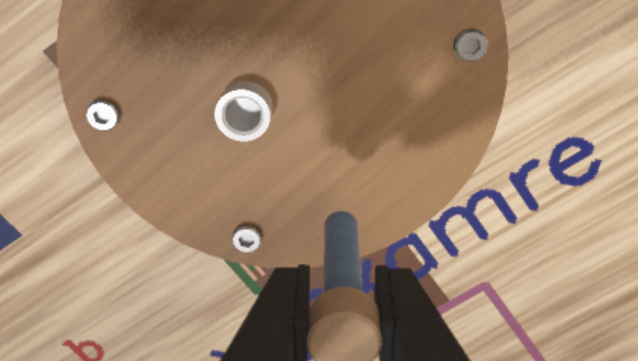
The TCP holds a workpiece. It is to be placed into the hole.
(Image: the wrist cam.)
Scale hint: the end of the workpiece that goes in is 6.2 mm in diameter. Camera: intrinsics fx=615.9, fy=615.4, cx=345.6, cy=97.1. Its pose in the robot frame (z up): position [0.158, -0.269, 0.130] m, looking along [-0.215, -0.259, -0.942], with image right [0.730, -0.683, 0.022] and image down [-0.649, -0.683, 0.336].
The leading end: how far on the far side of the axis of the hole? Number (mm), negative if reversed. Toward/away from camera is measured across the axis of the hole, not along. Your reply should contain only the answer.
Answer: 12.4
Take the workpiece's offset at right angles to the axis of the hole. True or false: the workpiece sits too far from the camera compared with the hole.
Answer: True
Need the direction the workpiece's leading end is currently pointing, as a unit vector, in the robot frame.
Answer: [0.00, 0.00, -1.00]
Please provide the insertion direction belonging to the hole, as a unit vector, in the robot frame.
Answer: [0.00, 0.00, -1.00]
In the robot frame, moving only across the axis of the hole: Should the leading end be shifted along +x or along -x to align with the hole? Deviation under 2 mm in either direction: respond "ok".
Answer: -x
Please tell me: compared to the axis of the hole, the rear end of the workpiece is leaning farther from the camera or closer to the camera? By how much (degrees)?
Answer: 0 degrees
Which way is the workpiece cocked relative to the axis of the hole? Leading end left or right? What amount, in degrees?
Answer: 0 degrees
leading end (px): (341, 225)
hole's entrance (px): (242, 115)
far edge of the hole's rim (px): (240, 132)
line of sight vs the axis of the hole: 23 degrees
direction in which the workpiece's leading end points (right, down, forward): [-0.02, -0.34, 0.94]
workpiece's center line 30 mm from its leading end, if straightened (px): (344, 340)
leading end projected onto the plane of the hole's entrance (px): (340, 185)
